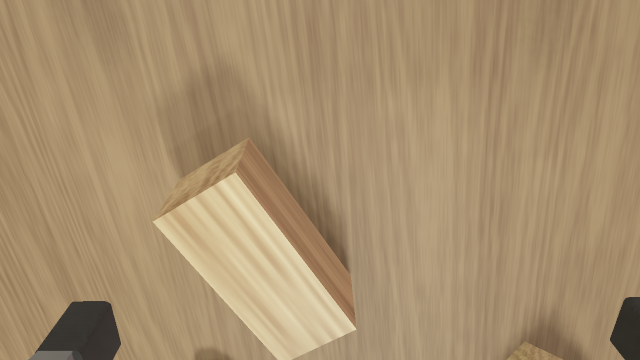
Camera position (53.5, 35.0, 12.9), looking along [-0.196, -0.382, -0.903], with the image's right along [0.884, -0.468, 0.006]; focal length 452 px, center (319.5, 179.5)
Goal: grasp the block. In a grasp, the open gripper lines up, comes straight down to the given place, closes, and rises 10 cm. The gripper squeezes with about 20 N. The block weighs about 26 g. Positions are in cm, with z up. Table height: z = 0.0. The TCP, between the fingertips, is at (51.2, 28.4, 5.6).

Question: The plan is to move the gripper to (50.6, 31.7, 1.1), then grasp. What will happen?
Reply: A finger catches its edge, and pushes it aside.
